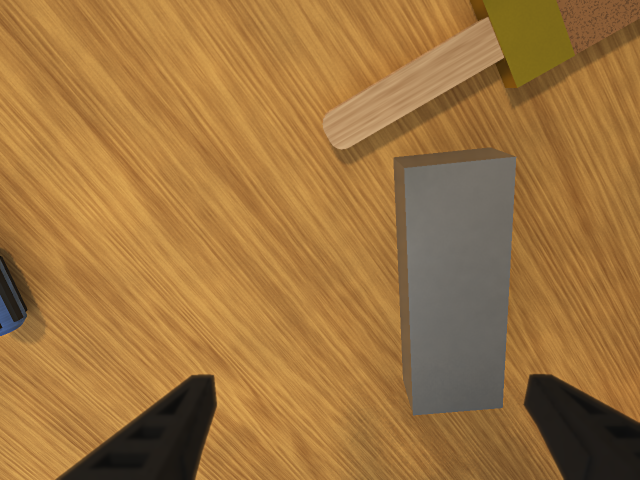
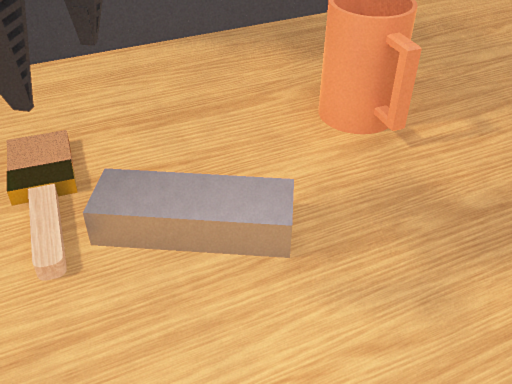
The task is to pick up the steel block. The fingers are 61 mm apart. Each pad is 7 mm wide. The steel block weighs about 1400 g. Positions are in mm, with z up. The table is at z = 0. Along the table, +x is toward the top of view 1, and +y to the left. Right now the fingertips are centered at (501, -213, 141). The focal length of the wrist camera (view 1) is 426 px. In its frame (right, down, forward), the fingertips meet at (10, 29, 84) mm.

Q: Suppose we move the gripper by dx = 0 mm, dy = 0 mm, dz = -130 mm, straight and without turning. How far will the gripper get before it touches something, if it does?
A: About 112 mm

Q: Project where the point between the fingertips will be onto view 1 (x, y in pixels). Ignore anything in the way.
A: (340, 209)

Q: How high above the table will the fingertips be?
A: 11 mm
